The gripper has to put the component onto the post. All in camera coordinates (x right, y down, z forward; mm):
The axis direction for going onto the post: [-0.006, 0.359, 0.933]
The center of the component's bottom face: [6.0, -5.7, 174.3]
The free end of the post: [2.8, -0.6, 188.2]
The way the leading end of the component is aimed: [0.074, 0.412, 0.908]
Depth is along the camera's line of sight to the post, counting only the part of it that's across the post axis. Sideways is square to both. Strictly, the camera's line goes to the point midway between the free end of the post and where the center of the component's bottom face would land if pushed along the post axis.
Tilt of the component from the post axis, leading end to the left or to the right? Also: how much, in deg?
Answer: 5° right
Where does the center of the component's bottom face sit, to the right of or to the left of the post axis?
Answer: Right
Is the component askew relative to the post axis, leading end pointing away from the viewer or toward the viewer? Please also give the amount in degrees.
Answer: 3° toward
